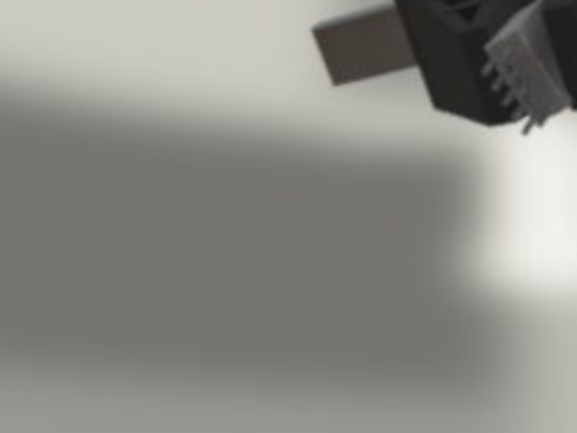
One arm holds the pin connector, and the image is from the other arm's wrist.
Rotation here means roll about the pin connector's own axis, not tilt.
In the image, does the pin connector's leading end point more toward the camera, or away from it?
toward
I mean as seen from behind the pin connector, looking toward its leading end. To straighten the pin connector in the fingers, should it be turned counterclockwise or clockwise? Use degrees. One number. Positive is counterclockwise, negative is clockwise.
16
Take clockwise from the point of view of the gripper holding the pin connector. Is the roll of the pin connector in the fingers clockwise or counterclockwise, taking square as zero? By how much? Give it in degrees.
clockwise, 16°
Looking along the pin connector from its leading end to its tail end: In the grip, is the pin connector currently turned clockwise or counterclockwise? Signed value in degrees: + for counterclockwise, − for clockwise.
16
